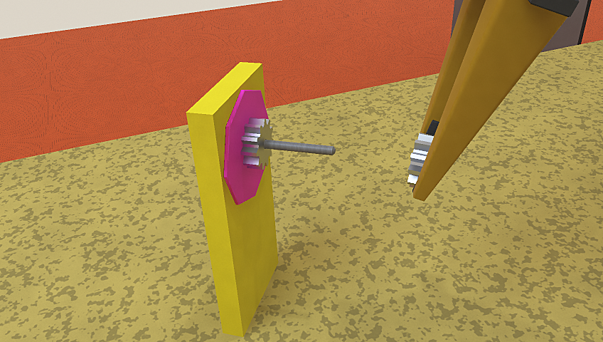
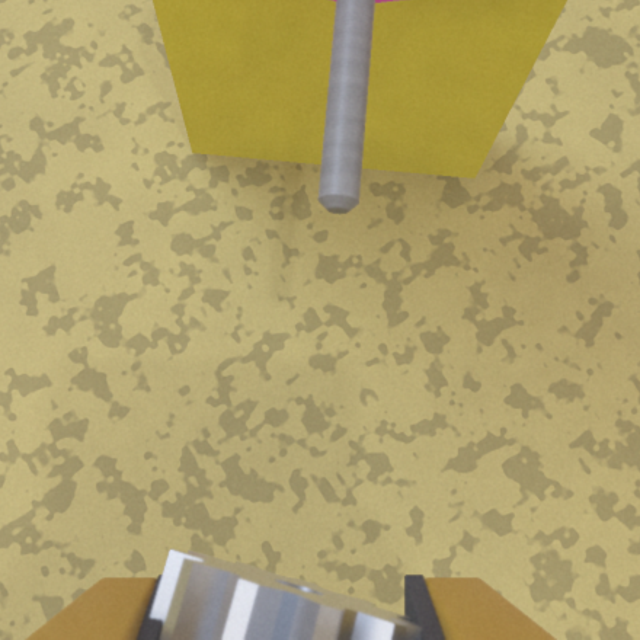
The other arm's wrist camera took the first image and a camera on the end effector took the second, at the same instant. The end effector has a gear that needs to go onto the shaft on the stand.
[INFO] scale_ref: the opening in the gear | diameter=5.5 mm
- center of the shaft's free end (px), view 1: (335, 151)
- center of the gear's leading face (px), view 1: (415, 159)
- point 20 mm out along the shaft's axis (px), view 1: (371, 154)
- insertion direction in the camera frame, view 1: [-0.96, -0.11, 0.25]
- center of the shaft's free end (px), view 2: (337, 210)
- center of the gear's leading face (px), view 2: (299, 587)
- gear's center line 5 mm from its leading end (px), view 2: (286, 635)
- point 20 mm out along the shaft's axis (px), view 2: (323, 374)
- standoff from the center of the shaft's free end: 43.0 mm
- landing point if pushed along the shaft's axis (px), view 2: (332, 210)
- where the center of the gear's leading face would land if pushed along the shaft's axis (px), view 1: (334, 151)

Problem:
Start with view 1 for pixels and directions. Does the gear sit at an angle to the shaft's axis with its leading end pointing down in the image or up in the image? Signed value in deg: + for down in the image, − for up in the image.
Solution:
-6

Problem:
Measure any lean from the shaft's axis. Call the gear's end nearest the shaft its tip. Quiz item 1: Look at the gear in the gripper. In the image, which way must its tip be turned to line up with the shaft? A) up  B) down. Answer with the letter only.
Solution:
B

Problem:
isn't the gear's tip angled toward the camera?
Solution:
no

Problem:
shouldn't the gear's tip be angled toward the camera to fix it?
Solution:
yes

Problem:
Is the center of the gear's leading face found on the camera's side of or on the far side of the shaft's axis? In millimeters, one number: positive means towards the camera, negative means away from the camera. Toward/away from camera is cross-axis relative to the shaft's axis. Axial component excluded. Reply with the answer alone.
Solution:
0.6

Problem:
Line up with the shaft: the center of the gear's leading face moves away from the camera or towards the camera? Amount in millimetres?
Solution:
away, 0.6 mm

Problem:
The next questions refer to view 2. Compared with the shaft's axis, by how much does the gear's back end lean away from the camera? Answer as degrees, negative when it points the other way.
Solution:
1

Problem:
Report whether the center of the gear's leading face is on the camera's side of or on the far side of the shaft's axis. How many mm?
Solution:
0.0 mm
